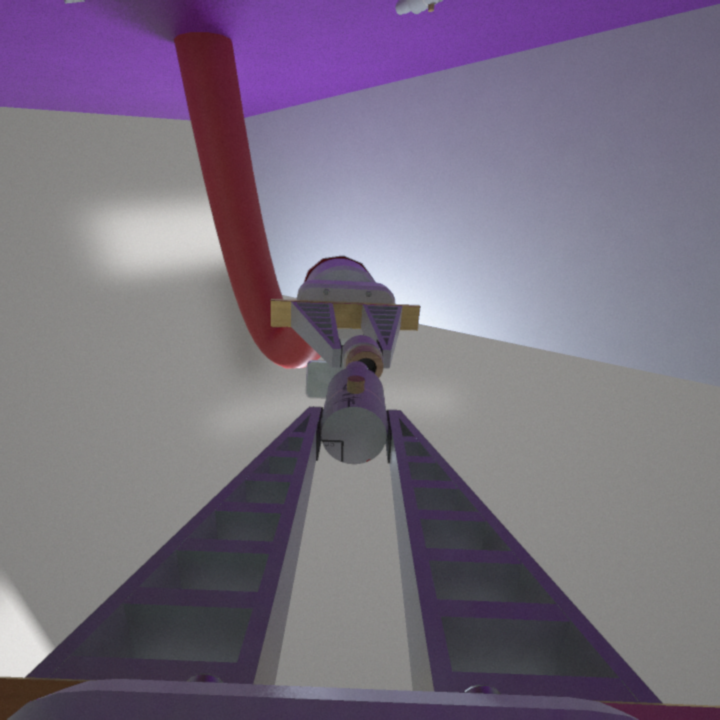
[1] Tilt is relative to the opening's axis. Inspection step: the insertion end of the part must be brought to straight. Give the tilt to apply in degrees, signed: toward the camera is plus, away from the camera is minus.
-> 3°
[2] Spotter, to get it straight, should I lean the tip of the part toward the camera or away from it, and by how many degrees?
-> Toward the camera, 3°
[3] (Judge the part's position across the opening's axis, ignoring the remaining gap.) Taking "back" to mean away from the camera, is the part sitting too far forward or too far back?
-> too far forward
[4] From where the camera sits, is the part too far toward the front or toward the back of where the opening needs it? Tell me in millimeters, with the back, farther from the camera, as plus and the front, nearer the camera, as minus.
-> -3.4 mm
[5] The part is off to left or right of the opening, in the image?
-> Left
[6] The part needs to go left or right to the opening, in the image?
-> Right
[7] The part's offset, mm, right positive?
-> -5.0 mm
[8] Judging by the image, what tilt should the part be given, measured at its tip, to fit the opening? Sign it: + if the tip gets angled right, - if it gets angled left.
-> -6°
